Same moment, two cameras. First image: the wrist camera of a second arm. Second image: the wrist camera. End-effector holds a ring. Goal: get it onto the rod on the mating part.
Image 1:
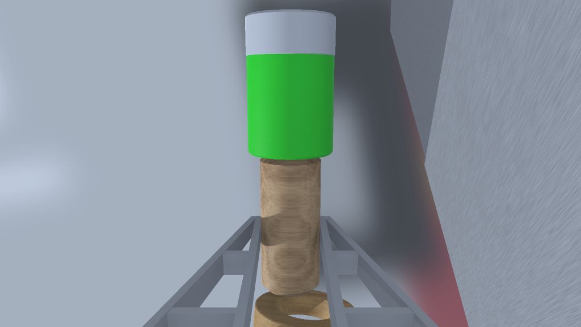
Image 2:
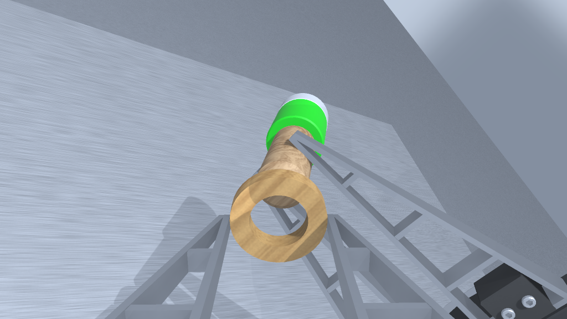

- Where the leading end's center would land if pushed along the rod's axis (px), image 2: [280, 205]
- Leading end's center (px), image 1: [306, 306]
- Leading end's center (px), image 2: [278, 211]
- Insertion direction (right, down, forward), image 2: [0.14, -0.38, 0.91]
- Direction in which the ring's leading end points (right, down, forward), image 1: [0.10, -0.99, -0.07]
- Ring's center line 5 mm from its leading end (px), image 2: [278, 219]
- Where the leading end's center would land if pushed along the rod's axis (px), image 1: [306, 293]

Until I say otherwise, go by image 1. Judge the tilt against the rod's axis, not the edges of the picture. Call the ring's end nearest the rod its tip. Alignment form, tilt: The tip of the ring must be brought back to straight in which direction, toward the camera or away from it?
The tip must be brought back 7° toward the camera.
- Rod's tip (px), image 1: [290, 286]
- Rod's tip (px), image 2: [280, 188]
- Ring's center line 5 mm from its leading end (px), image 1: [304, 323]
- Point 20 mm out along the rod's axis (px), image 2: [270, 219]

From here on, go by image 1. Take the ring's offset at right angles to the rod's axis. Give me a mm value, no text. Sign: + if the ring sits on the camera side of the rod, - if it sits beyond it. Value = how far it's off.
4.1
